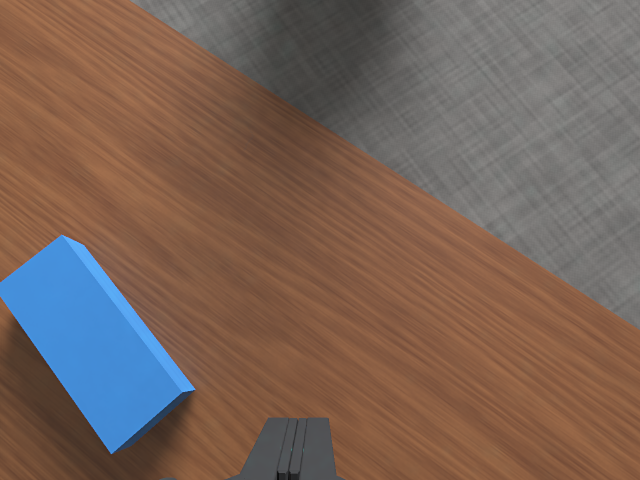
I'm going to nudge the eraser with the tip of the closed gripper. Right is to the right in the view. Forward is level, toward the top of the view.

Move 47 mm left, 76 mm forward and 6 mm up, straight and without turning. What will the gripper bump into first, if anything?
Nothing

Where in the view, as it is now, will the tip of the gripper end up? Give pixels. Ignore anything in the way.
(146, 189)

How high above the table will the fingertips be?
13 mm
